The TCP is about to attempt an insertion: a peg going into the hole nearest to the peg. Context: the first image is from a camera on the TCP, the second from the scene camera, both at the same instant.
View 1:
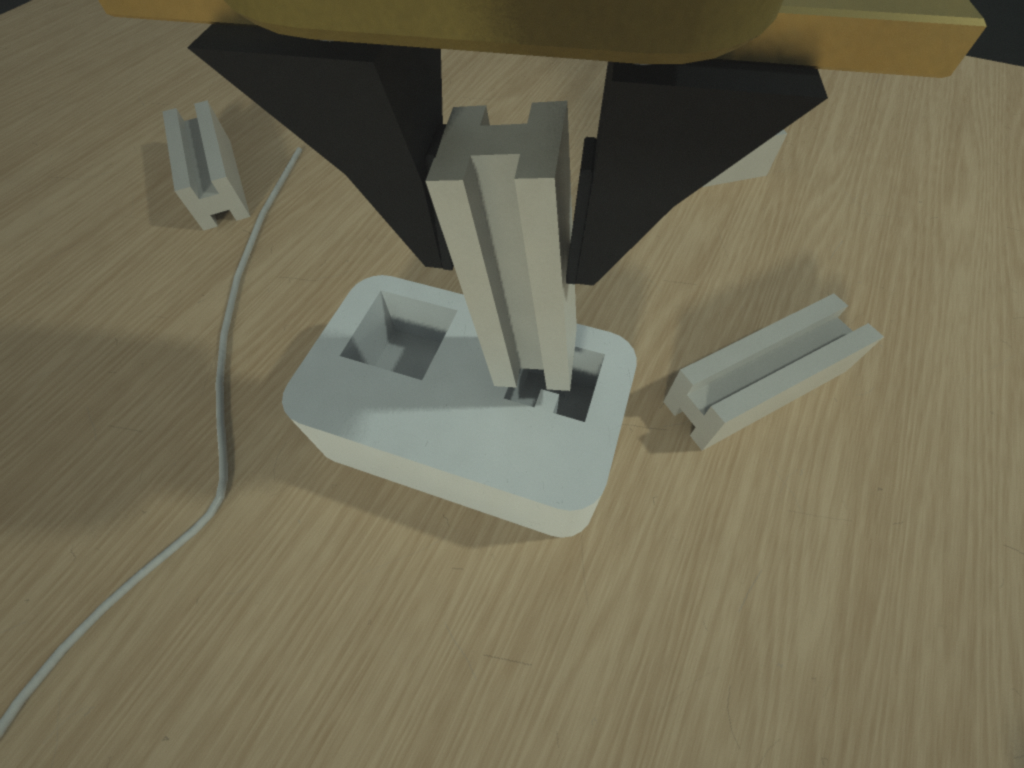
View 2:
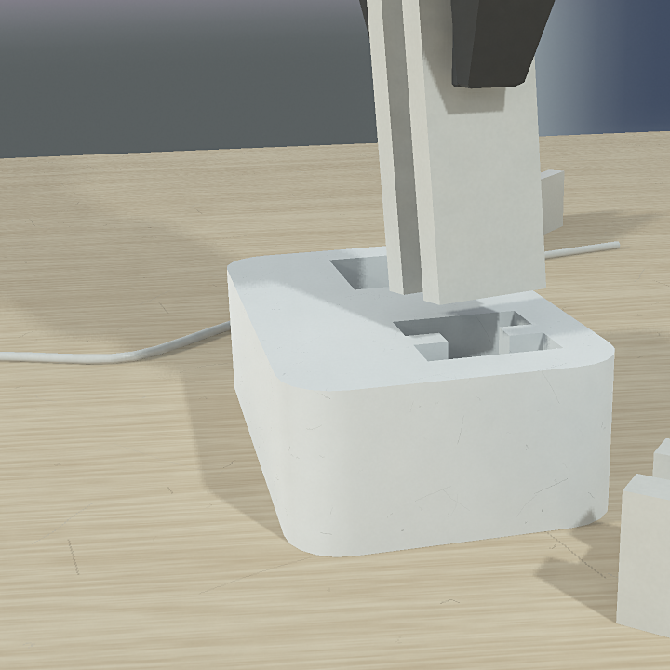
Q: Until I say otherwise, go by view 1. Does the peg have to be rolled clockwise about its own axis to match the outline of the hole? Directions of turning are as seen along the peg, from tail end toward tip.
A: Yes

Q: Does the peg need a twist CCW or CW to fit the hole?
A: It needs a 10° twist CW.

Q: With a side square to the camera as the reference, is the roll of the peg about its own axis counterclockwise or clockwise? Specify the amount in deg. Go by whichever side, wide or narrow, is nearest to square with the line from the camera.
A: Clockwise, 15°

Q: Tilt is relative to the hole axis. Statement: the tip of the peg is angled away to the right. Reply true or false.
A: true

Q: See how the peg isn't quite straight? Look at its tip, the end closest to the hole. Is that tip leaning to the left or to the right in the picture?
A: Right

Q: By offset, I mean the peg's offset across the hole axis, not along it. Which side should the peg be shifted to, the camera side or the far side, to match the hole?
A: The camera side, 1.9 mm.

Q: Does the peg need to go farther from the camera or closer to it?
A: Closer to the camera, by 1.9 mm.
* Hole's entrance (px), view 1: (555, 375)
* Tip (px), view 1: (536, 356)
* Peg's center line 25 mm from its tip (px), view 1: (526, 299)
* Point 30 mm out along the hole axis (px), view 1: (562, 311)
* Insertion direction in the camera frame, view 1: [0.02, 0.51, 0.86]
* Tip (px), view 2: (465, 289)
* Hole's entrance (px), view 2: (474, 334)
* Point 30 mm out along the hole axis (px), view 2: (474, 170)
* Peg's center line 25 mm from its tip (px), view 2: (456, 154)
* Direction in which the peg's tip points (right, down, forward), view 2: [0.09, 0.98, 0.19]
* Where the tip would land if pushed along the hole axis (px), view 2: (465, 324)
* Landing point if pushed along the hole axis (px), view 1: (535, 369)
